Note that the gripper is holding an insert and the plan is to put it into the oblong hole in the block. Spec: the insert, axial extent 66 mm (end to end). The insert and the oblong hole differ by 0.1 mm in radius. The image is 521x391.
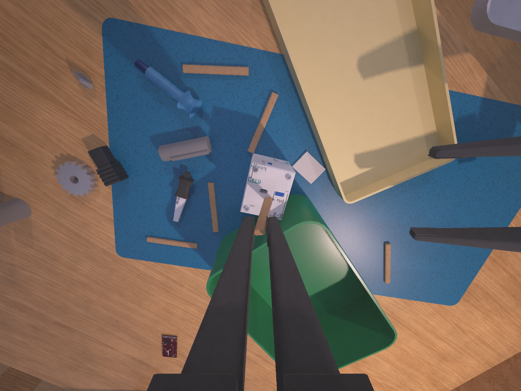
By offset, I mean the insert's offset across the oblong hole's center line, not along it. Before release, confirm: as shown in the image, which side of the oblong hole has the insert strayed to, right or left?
Right
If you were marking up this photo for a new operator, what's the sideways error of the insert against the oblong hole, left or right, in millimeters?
Right, 4 mm
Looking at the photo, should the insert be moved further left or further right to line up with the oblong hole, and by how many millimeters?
Further left, 4 mm
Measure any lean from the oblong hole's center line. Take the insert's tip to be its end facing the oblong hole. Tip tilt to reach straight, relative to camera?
2° toward the camera.
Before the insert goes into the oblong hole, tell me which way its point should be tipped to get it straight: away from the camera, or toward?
Toward
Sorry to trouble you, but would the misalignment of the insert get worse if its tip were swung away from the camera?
Yes
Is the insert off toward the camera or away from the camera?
away from the camera
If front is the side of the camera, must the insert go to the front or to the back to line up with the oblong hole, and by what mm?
To the front, 8 mm.
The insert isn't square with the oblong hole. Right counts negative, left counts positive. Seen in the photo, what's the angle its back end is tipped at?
7°
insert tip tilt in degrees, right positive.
7
